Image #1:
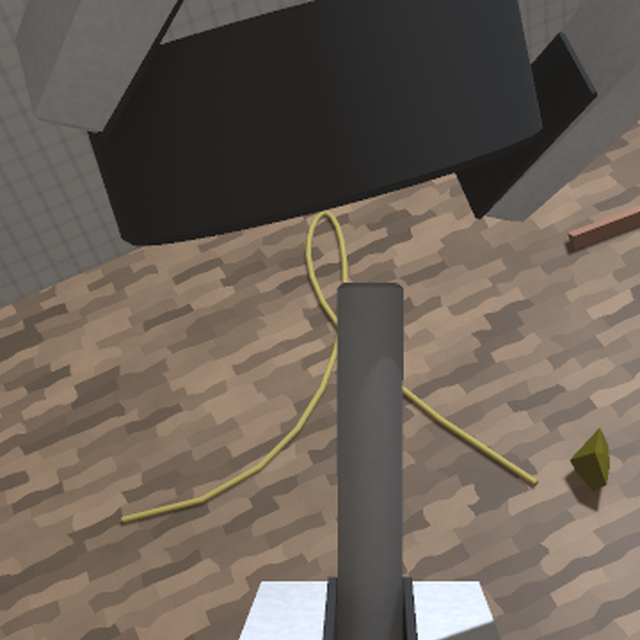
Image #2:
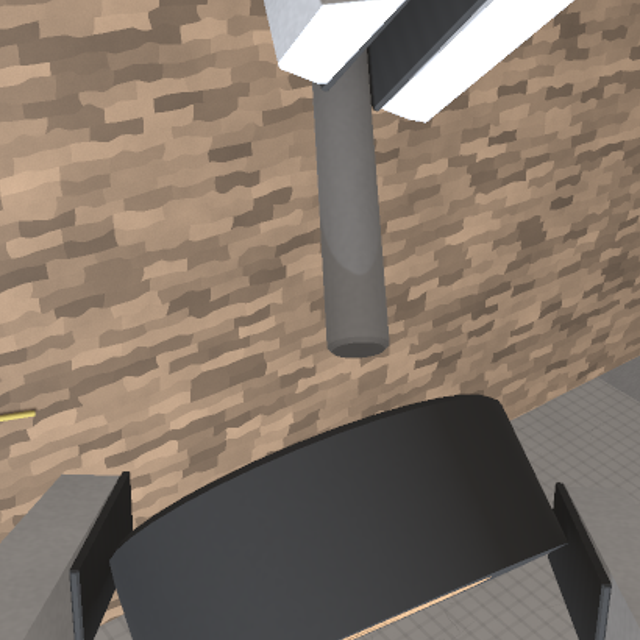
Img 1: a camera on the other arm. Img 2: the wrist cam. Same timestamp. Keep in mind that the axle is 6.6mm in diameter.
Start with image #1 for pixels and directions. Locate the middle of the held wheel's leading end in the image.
(332, 187)
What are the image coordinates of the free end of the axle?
(370, 283)
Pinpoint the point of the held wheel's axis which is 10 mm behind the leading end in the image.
(308, 96)
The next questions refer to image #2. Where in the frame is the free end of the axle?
(358, 350)
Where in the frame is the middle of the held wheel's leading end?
(309, 484)
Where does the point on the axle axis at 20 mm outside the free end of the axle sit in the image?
(371, 544)
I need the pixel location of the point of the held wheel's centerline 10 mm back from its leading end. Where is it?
(342, 566)
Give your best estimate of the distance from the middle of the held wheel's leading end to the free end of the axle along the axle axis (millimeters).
11
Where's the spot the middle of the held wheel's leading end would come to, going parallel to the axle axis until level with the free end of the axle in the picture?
(304, 389)
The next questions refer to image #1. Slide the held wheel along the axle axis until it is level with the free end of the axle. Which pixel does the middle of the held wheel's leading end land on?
(332, 289)
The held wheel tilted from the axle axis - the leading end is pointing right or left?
right
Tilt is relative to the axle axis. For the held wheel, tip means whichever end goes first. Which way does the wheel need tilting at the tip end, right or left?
Left
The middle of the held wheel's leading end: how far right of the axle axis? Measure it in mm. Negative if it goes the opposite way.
-4
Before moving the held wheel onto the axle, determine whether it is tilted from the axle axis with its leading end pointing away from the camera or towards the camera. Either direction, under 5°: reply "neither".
away
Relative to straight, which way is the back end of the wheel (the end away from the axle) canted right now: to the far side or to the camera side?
Camera side
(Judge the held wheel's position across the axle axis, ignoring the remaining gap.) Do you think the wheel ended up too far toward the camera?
No
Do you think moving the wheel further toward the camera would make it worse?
No
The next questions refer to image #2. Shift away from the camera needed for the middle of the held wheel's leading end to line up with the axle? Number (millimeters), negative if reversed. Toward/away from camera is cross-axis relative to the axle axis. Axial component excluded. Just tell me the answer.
-15
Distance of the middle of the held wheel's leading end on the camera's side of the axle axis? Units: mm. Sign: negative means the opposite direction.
-15
